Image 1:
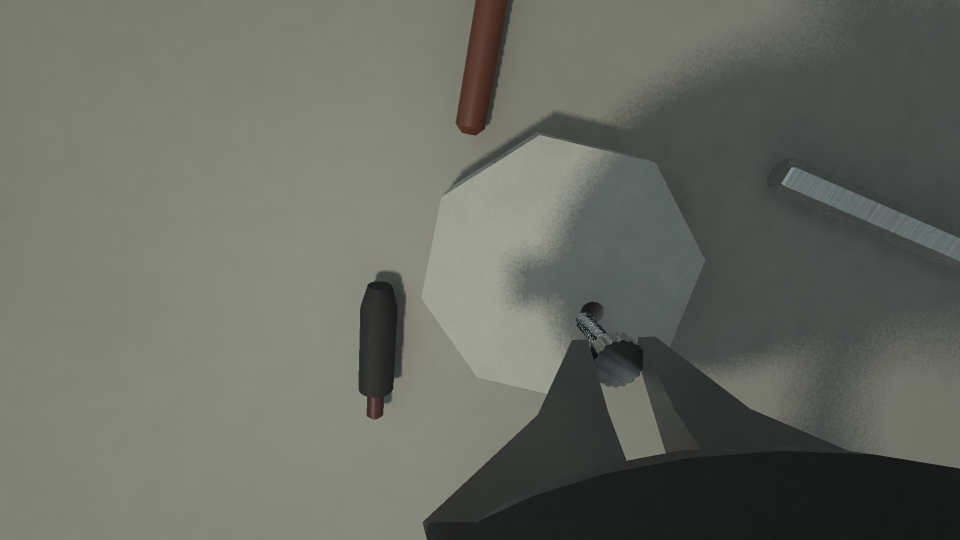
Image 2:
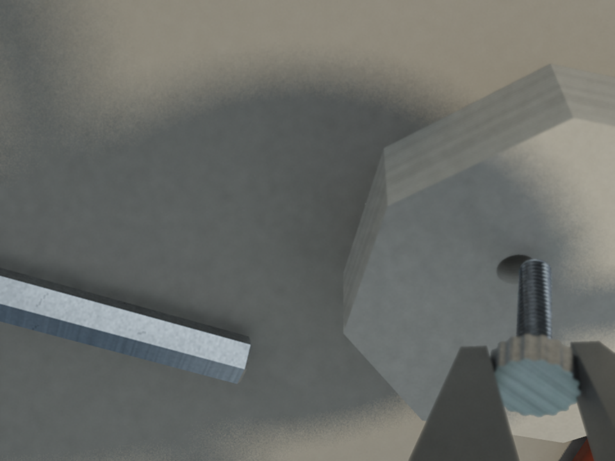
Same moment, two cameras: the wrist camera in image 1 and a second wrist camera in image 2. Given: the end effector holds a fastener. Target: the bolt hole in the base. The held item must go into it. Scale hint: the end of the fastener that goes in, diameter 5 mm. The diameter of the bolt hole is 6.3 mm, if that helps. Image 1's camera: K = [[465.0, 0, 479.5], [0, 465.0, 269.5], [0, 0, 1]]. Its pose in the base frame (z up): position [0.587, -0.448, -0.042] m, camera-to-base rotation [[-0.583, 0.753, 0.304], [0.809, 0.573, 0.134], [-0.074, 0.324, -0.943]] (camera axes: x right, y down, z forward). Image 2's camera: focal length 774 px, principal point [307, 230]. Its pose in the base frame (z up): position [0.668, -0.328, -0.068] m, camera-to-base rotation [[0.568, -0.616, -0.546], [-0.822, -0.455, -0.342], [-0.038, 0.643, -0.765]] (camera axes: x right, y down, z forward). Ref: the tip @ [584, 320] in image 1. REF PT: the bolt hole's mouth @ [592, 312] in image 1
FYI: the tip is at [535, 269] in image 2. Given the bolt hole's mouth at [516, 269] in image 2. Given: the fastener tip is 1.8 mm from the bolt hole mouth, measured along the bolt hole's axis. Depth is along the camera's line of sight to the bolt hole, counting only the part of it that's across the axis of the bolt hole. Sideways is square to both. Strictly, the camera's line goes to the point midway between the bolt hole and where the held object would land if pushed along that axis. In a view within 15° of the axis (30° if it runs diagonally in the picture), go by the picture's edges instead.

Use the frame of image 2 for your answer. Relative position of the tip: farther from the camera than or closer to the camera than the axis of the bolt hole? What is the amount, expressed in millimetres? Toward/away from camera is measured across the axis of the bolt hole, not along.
closer, 1 mm

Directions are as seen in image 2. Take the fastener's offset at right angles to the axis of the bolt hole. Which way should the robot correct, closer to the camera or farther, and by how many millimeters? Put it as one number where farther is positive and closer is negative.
+1 mm

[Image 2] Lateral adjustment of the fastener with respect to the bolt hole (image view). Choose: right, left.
Left

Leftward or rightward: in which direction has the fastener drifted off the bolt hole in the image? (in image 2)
Rightward
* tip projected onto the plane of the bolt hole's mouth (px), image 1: [583, 317]
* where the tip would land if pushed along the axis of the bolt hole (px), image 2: [533, 262]
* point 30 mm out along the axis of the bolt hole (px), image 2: [555, 427]
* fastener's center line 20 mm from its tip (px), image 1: [613, 356]
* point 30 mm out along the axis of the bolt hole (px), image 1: [614, 370]
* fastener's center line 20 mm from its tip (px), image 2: [533, 368]

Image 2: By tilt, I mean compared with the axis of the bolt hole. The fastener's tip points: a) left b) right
b

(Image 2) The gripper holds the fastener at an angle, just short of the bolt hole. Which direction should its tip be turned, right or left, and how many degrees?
Left, 11 degrees

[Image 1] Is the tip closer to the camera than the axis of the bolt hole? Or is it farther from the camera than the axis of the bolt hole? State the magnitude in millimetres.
farther, 1 mm
